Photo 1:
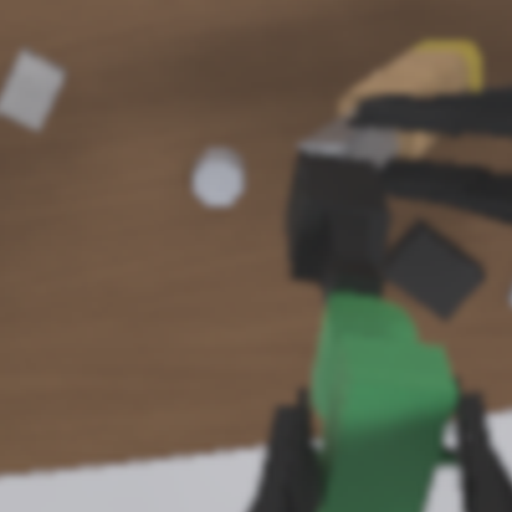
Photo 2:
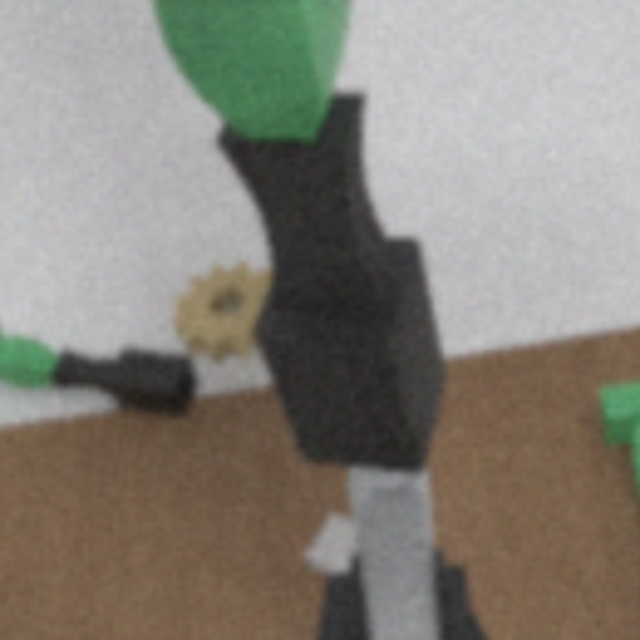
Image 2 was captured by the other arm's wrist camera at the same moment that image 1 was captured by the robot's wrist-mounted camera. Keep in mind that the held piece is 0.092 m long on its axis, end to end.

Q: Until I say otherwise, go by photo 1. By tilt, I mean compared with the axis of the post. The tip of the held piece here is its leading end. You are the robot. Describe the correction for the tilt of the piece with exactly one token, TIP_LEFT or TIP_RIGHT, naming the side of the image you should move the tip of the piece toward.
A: TIP_RIGHT

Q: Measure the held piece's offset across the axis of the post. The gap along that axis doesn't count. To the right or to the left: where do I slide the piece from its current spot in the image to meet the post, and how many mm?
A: To the left, 6.7 mm

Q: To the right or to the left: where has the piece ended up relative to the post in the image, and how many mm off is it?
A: To the right, 6.7 mm

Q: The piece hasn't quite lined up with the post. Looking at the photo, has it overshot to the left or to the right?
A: It has overshot to the right.

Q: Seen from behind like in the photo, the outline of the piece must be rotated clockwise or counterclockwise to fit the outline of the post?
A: counterclockwise

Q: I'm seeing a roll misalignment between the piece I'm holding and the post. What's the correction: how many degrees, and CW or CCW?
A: 18° CCW

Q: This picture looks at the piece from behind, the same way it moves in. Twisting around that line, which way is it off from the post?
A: Clockwise.

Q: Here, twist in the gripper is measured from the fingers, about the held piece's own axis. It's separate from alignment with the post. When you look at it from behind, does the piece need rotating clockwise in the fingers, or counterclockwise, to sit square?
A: counterclockwise

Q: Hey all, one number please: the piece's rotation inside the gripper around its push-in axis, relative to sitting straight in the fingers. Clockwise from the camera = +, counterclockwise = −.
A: 17°

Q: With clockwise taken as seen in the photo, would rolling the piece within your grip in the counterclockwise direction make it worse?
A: No

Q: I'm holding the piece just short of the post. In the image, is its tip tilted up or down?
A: Up
